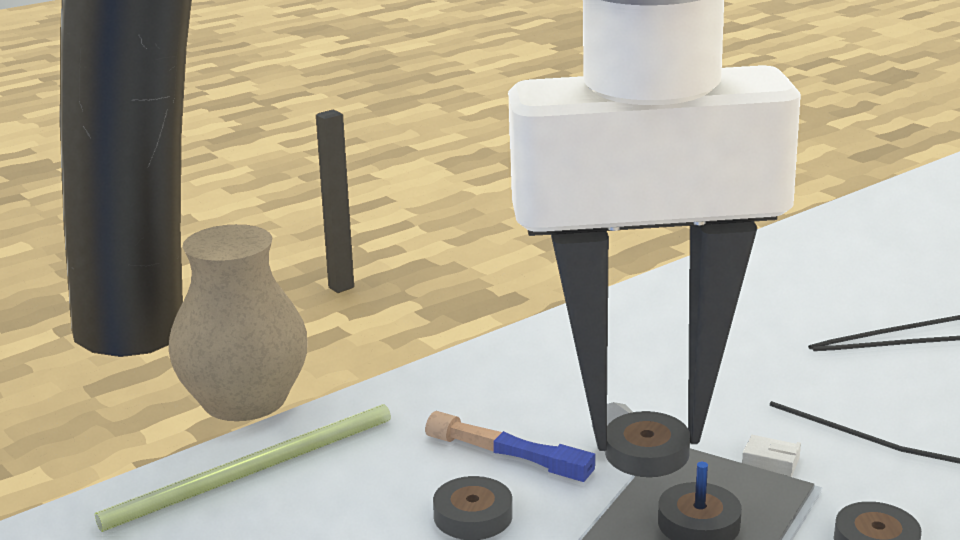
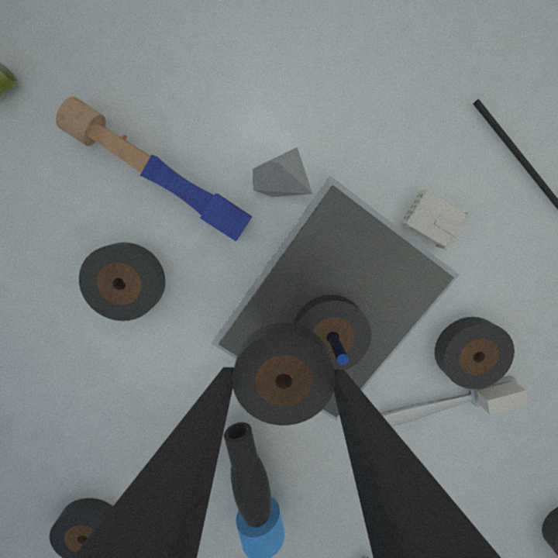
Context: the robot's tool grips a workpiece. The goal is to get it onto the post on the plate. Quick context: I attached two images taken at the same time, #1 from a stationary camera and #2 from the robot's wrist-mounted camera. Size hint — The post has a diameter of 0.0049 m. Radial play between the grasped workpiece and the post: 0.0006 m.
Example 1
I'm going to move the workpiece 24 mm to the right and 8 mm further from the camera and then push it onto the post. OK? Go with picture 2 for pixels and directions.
Yes. It's already straight, so go ahead.

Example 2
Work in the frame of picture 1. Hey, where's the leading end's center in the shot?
(647, 454)

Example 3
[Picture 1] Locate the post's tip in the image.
(702, 464)

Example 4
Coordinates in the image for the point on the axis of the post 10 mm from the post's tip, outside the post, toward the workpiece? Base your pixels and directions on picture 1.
(703, 445)

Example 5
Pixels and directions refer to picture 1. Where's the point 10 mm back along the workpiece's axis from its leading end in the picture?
(647, 435)

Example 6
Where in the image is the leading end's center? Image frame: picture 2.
(283, 366)

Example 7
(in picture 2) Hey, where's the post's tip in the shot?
(342, 359)

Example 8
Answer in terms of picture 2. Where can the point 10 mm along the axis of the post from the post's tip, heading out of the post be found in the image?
(348, 372)

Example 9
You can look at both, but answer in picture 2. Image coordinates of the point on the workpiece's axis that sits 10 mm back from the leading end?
(283, 380)

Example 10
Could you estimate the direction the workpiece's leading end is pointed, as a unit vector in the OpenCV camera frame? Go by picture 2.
[-0.01, -0.24, 0.97]

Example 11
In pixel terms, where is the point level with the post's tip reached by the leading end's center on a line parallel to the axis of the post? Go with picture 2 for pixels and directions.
(282, 358)

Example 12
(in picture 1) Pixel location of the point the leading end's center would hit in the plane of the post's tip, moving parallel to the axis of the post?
(646, 466)

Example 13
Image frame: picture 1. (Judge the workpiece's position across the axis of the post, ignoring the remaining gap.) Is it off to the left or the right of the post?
left
